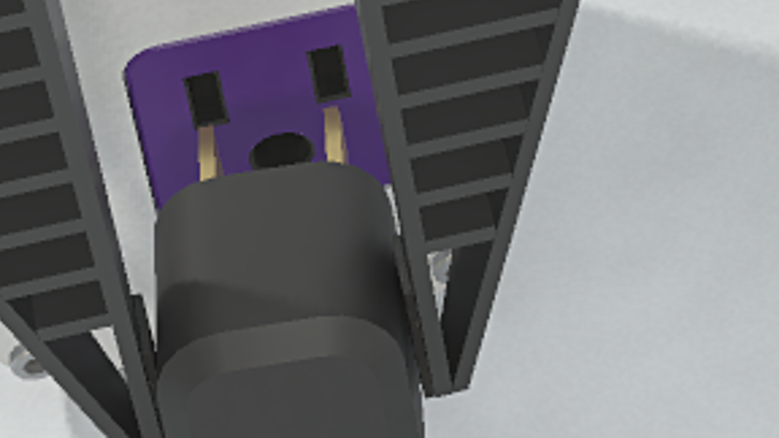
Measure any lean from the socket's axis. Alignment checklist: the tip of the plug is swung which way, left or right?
right

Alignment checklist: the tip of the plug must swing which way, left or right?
left

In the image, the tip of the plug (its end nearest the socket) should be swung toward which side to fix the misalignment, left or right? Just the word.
left

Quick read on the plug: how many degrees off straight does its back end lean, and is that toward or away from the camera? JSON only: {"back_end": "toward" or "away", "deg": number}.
{"back_end": "toward", "deg": 12}
